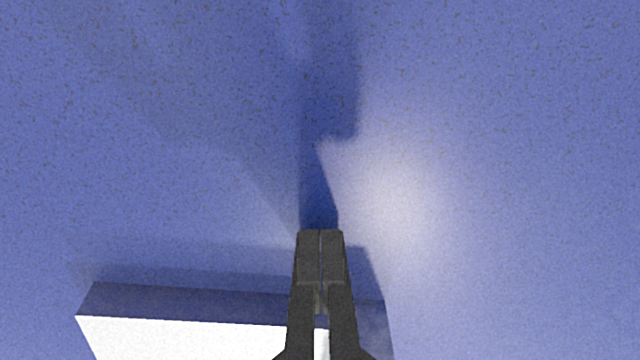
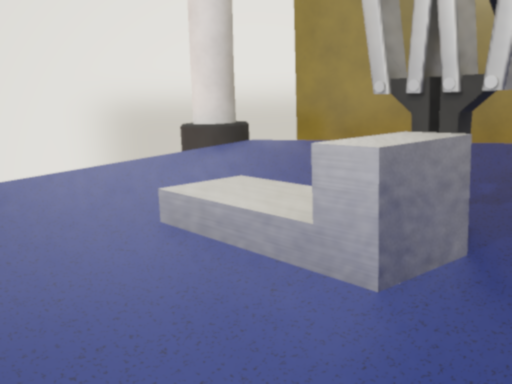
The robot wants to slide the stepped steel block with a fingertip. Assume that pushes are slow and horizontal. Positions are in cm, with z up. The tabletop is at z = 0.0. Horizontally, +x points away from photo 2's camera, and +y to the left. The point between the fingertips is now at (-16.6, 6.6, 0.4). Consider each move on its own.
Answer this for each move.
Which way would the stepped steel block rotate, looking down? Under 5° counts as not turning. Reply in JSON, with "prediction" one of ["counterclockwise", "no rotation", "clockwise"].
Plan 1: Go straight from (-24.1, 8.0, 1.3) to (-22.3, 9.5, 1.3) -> {"prediction": "no rotation"}
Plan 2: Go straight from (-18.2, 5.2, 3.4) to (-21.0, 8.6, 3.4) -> {"prediction": "clockwise"}
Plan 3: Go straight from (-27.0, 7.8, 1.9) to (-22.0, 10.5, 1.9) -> {"prediction": "no rotation"}
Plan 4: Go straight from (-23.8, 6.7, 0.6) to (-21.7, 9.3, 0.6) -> {"prediction": "no rotation"}
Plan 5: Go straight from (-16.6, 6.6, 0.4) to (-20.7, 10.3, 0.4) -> {"prediction": "clockwise"}
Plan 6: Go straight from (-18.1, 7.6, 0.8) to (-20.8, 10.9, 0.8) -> {"prediction": "clockwise"}
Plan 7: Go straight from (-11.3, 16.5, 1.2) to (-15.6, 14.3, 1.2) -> {"prediction": "no rotation"}
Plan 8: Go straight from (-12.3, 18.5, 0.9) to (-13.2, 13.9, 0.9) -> {"prediction": "clockwise"}
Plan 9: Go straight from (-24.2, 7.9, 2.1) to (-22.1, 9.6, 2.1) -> {"prediction": "no rotation"}
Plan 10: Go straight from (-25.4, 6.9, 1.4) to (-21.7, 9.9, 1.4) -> {"prediction": "no rotation"}
